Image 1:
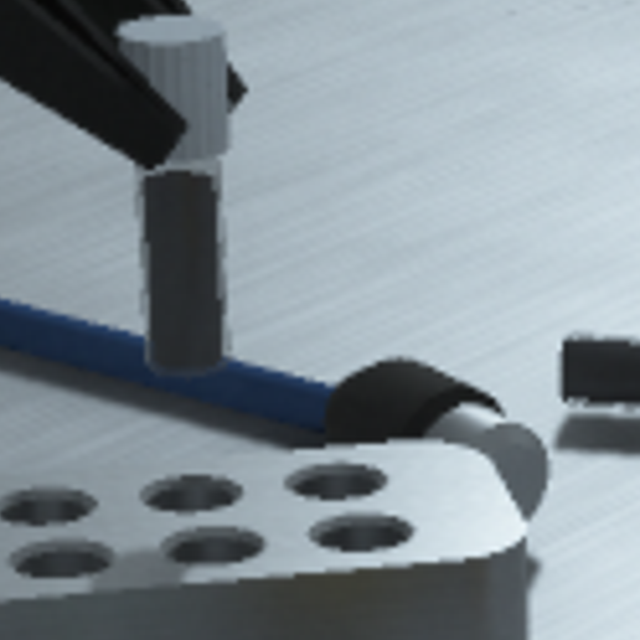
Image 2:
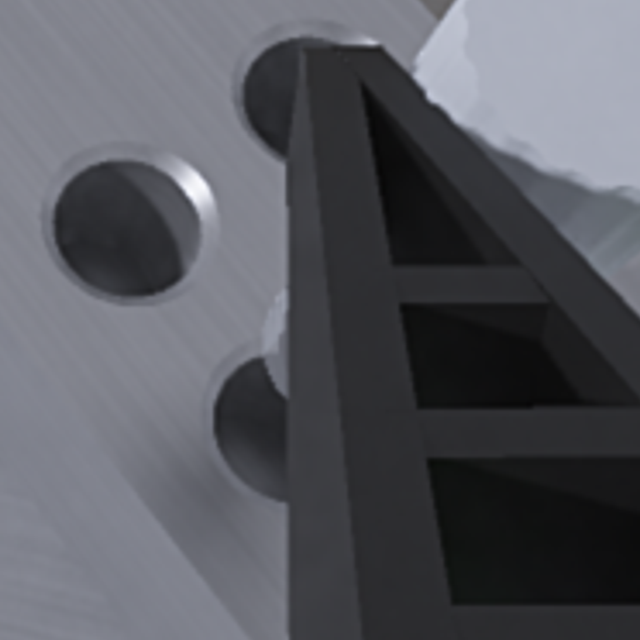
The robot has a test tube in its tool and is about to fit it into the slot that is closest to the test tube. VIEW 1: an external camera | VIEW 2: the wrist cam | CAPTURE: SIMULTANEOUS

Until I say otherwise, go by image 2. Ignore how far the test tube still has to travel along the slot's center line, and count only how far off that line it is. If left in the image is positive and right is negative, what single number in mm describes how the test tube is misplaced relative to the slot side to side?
+1.4 mm
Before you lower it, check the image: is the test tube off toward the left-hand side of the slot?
Yes
